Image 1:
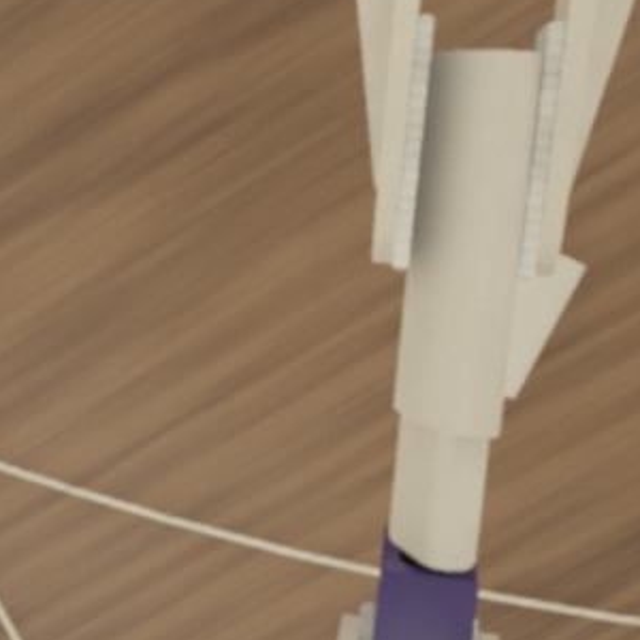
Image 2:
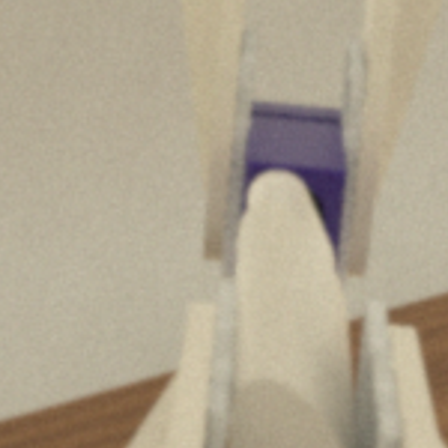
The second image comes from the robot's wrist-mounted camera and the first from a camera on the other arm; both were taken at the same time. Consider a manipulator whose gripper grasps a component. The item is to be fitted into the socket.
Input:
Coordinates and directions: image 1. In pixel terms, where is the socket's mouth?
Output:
(429, 551)
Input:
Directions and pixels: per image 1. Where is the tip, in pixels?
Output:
(430, 551)
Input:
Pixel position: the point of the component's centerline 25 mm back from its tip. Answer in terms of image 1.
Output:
(453, 332)
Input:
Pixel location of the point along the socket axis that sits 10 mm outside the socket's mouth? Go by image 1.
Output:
(438, 467)
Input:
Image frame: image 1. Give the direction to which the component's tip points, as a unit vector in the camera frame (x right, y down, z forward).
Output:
[-0.06, 0.98, 0.20]
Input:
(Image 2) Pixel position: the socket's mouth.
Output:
(289, 245)
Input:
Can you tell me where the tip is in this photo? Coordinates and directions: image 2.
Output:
(291, 226)
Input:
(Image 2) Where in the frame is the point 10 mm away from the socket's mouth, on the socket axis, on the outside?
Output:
(289, 282)
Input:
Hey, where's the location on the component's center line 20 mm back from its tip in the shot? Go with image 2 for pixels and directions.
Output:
(292, 302)
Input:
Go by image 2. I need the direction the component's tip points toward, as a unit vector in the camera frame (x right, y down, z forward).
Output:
[0.19, -0.24, 0.95]
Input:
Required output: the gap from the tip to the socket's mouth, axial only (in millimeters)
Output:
1
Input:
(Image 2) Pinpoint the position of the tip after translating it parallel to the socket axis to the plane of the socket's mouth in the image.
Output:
(291, 224)
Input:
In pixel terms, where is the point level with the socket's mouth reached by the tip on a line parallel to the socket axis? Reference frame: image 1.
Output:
(429, 558)
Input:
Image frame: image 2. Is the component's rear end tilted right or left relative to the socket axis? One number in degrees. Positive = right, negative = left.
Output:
0
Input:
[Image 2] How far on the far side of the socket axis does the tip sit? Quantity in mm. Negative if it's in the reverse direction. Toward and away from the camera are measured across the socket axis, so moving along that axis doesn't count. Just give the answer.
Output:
-2
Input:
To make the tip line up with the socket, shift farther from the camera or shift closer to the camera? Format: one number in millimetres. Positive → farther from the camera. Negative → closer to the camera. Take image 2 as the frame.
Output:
2
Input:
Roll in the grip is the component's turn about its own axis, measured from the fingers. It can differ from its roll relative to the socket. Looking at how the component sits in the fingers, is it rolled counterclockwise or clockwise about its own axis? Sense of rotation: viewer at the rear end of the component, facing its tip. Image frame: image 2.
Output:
counterclockwise
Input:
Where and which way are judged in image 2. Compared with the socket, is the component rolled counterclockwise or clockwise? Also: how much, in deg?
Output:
27° counterclockwise
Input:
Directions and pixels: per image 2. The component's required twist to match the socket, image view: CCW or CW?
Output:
CW
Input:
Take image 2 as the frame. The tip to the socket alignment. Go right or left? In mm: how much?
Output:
0 mm
